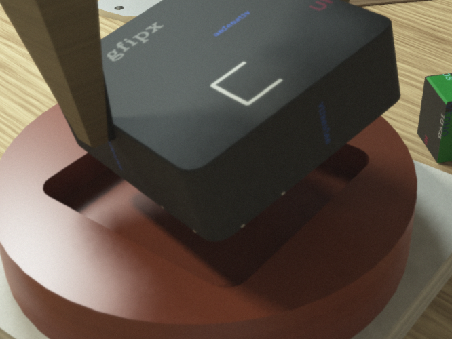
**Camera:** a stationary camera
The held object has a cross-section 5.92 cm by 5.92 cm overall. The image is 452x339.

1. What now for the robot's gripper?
Swing the held object's top 12.4° to the right and 4.9° further from the camera, pivoting on its lower end. Twist it 12.5° anticlockwise, as seen from its top. Shift the held object 6.2 mm to the left and 1.8 mm nearer to the camera. Then push it straight in.
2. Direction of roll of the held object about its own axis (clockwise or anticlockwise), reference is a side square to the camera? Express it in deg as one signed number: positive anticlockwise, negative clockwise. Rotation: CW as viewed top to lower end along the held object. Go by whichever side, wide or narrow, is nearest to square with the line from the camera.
30.3
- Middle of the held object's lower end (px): [232, 118]
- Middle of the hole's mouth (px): [208, 171]
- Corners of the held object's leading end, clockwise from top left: [70, 140], [243, 23], [409, 94], [217, 249]
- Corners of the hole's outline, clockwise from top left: [33, 188], [192, 84], [377, 155], [231, 295]
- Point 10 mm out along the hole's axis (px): [207, 138]
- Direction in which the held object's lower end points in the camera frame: [0.24, 0.73, 0.64]
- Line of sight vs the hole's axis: 53.2°
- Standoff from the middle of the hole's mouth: 14.3 mm
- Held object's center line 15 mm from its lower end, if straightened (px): [230, 64]
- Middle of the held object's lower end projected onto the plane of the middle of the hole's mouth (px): [233, 166]
